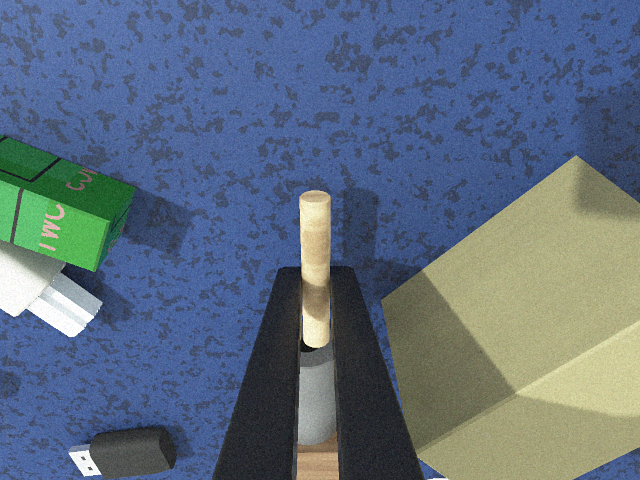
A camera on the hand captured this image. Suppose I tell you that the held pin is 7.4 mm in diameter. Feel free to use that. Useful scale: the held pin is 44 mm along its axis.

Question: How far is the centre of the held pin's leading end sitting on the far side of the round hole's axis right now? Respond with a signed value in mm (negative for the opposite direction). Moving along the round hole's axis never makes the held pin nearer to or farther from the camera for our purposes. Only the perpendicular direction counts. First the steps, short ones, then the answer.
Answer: Leading end at (316, 339), round hole at (306, 342)
Gap along the axis ≈ 4.2 mm
Pushed straight in, it lands at (316, 350)
Its miss has a component of 7.9 px closer to the camera
Scale that way ≈ 2.43 px/mm
Offset = 7.9 / 2.43 = 3.3 mm
Answer: -3.3

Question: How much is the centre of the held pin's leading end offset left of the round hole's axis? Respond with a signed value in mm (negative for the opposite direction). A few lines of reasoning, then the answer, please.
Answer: Leading end at (316, 339), round hole at (306, 342)
Gap along the axis ≈ 4.2 mm
Pushed straight in, it lands at (316, 350)
Its miss has a component of 9.7 px right
Scale that way ≈ 3.47 px/mm
Offset = 9.7 / 3.47 = 2.8 mm
Answer: -2.8
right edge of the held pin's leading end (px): (329, 339)
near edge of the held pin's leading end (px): (316, 348)
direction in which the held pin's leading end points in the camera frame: [0.00, 0.86, 0.51]
